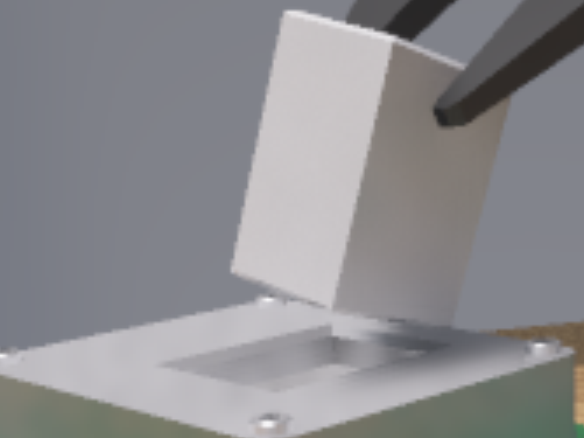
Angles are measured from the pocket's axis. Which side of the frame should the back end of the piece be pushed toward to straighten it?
Left
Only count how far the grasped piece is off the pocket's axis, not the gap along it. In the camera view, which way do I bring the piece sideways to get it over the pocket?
To the left
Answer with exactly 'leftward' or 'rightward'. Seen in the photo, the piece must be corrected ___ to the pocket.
leftward
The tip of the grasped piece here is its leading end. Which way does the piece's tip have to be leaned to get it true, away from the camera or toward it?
Away
